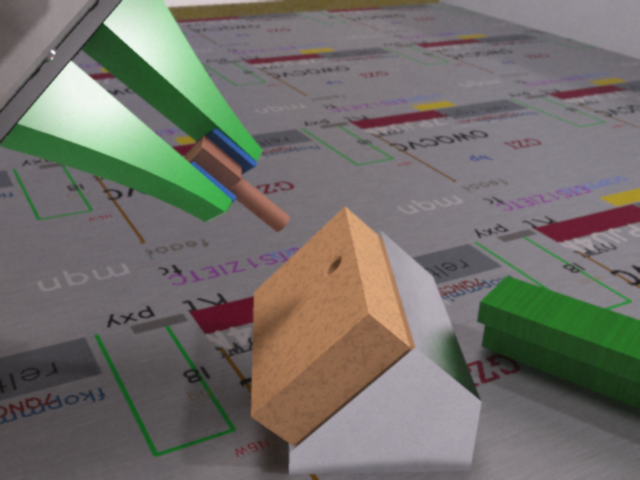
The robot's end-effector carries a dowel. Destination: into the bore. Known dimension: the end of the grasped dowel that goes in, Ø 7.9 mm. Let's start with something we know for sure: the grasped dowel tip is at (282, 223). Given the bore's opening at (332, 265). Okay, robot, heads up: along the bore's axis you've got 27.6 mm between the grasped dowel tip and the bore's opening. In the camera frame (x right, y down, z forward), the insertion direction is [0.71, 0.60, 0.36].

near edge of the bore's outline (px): (336, 268)
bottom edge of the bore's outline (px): (326, 273)
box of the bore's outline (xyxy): [325, 257, 340, 274]
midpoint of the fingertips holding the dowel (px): (236, 187)
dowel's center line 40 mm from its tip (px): (203, 159)
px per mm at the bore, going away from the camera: 1.0
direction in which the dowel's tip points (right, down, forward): [0.71, 0.58, 0.40]
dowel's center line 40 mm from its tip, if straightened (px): (203, 158)
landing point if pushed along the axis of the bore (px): (332, 265)
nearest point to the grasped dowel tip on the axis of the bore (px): (282, 223)

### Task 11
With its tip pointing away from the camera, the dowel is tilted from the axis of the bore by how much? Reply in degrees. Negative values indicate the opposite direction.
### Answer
2

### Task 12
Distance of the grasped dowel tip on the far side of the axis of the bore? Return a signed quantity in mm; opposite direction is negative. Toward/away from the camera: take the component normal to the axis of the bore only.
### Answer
0

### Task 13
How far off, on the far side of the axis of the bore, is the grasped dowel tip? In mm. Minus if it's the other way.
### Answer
0

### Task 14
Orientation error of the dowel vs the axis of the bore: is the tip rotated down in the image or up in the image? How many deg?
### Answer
up, 1 deg
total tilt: 2 deg
